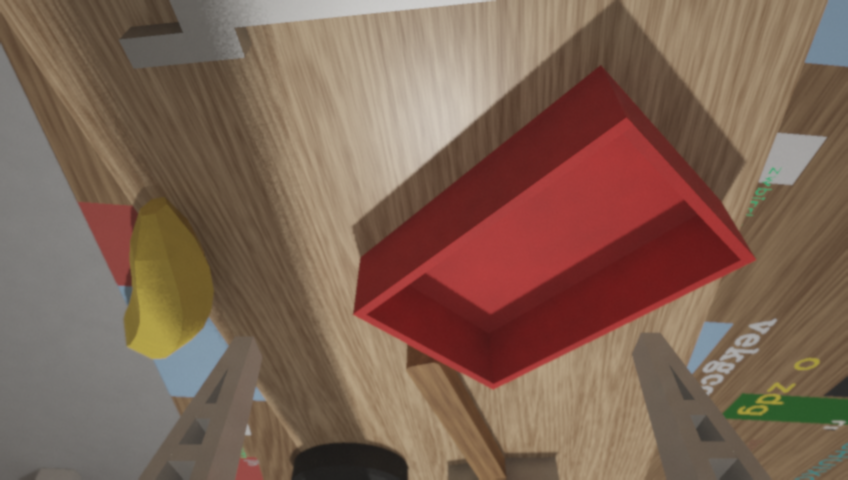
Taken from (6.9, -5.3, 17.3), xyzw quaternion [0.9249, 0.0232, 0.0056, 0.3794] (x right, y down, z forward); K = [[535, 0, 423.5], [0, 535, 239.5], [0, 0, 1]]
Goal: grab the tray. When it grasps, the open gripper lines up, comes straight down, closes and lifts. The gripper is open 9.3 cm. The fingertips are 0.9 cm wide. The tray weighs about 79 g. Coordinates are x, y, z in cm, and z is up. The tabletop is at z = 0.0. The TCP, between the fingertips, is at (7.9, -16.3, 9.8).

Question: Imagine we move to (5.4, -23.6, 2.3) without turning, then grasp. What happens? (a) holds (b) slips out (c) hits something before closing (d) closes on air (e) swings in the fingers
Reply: a
